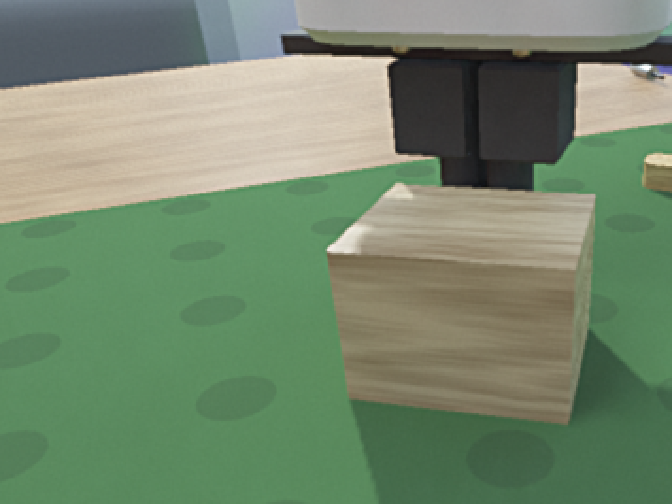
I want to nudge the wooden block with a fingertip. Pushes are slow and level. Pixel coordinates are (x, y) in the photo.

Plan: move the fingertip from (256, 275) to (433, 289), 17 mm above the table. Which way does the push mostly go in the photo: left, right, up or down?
right

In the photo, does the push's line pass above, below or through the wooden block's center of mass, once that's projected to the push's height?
Above it

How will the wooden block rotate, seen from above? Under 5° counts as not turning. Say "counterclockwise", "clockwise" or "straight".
clockwise
